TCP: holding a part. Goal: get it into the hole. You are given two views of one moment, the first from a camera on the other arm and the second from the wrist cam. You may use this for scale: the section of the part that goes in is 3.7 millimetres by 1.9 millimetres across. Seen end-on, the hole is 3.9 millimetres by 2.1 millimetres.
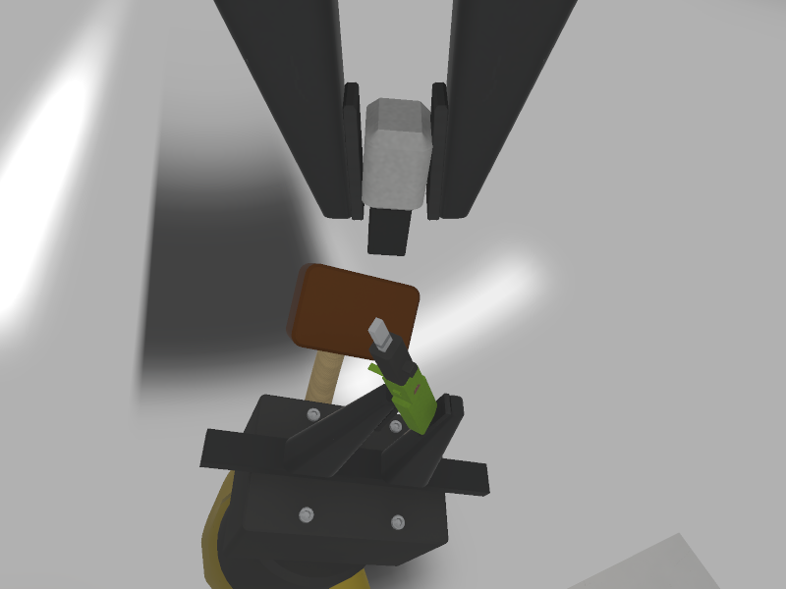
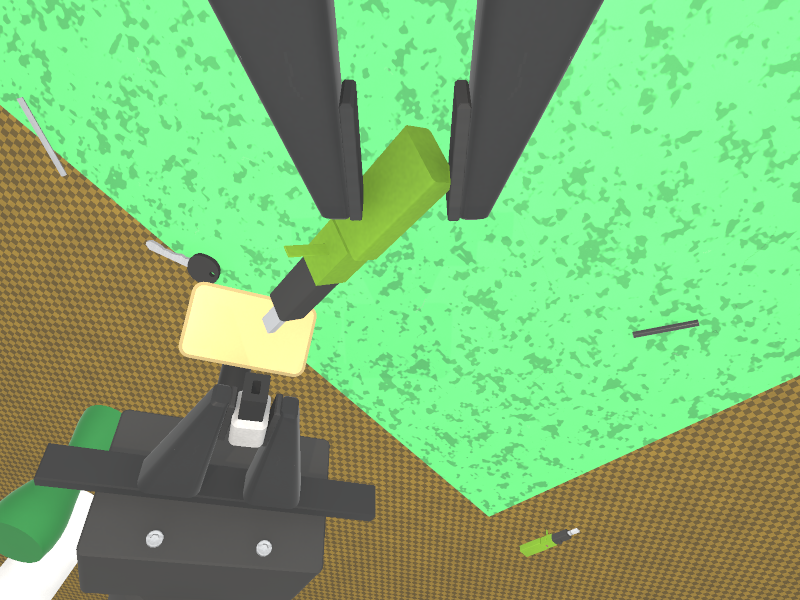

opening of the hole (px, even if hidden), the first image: (386, 237)
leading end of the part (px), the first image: (375, 325)
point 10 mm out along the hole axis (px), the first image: (382, 275)
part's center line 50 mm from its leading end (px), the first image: (419, 410)
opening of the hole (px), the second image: (256, 387)
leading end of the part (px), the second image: (268, 325)
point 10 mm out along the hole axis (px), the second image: (260, 365)
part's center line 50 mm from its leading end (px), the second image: (409, 177)
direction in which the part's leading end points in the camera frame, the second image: [-0.59, 0.47, 0.66]
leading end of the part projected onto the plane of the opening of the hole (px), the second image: (254, 396)
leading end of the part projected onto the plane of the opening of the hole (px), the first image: (385, 226)
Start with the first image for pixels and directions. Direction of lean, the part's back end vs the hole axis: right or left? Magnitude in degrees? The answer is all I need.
right, 18.2 deg
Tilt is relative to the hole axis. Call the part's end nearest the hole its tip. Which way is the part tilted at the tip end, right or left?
Left
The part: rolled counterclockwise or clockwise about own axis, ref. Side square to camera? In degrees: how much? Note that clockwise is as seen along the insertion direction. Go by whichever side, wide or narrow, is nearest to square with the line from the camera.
clockwise, 34.7 deg
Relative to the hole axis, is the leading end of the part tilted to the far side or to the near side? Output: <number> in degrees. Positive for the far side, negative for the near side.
-6.4
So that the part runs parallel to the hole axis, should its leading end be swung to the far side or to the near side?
far side
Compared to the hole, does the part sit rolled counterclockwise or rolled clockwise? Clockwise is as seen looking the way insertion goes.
counterclockwise
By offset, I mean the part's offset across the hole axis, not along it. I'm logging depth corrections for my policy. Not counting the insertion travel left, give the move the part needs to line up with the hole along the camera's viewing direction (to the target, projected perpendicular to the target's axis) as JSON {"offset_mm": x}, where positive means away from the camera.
{"offset_mm": -2.8}
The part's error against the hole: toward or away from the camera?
Away
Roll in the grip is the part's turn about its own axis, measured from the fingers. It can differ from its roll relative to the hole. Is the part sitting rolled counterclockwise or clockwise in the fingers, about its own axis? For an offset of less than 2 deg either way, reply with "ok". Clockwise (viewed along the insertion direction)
counterclockwise
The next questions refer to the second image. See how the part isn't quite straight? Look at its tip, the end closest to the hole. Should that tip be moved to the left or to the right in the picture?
Right
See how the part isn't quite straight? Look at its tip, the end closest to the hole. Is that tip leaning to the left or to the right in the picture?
Left
